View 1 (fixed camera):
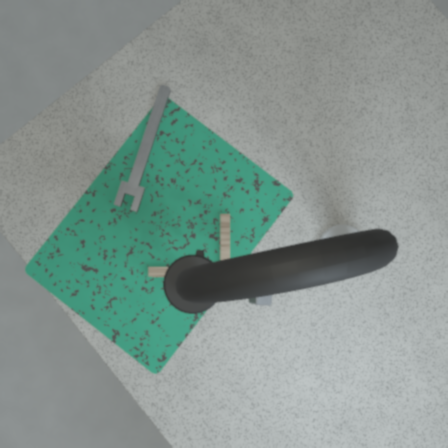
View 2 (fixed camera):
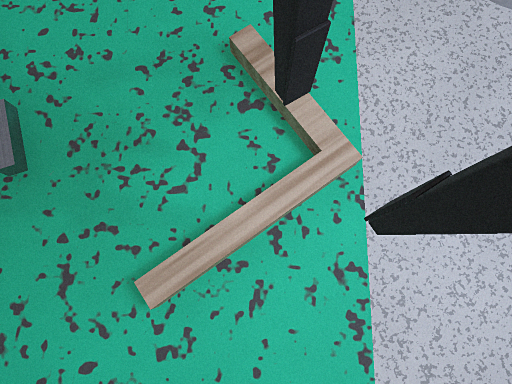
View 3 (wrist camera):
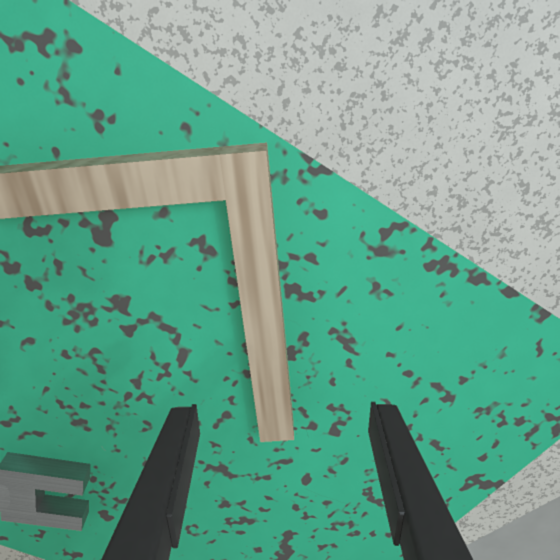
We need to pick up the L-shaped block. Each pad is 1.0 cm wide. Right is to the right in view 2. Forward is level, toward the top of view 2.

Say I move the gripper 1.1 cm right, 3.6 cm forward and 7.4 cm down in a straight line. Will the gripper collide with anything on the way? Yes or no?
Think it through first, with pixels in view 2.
Path of the gripper's tip: (335, 152) to (320, 138)
Height above the table: 10.0 cm to 2.5 cm
Nothing is in the way.
Answer: No
